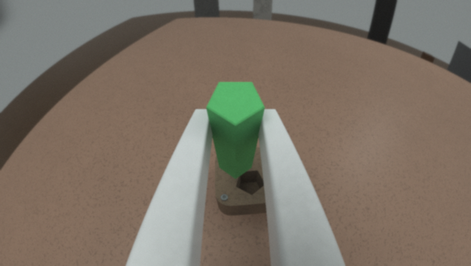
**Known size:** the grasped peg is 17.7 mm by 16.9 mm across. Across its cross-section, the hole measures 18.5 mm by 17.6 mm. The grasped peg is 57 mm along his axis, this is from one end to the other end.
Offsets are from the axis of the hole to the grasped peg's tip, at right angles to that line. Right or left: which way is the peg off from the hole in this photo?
It's off to the left.
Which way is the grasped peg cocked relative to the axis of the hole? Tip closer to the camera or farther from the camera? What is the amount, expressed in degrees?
farther, 15.5 deg
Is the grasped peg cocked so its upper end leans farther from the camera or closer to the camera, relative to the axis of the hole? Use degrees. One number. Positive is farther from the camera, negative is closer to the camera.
-15.5
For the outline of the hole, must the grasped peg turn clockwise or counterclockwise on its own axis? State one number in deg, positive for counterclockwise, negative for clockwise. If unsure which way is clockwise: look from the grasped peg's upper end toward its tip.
3.9
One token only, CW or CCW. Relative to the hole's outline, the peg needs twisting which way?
CCW
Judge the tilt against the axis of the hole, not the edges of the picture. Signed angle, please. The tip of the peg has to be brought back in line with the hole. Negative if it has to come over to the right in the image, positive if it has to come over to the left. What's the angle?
-1.9°
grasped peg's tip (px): (235, 163)
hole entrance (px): (250, 181)
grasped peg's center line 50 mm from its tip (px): (235, 111)
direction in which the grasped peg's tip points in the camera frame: [0.00, 0.48, 0.88]
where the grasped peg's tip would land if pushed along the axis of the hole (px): (236, 180)
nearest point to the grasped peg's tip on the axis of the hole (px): (251, 164)
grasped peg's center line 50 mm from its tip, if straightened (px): (232, 85)
